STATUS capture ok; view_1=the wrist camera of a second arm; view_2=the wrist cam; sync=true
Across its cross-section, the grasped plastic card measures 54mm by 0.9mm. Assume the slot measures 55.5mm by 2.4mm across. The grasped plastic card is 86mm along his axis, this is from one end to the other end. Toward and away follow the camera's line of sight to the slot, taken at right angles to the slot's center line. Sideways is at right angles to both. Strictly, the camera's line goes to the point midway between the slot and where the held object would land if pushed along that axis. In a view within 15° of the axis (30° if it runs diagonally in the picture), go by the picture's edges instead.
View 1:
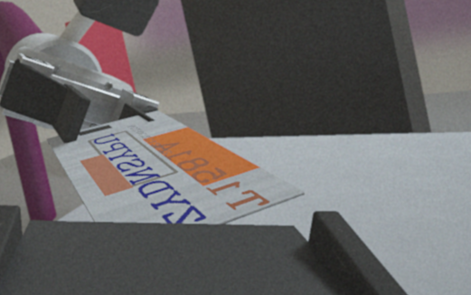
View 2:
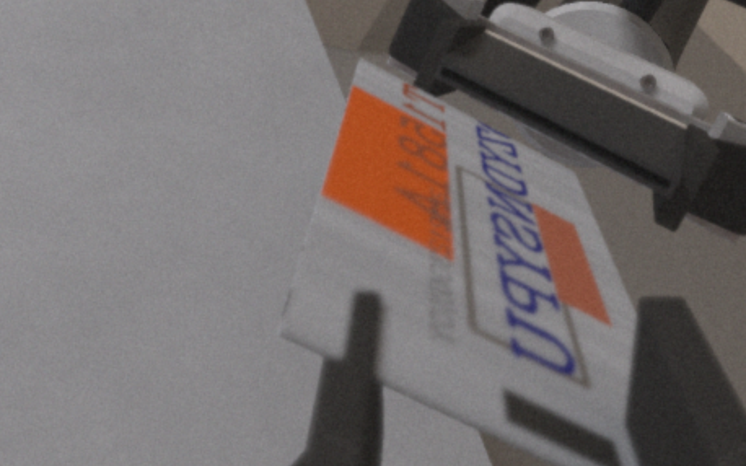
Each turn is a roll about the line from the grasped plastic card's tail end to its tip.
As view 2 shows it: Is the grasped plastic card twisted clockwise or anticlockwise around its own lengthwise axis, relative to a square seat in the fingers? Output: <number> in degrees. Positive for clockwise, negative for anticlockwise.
29
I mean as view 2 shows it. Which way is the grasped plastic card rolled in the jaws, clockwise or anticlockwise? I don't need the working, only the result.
clockwise
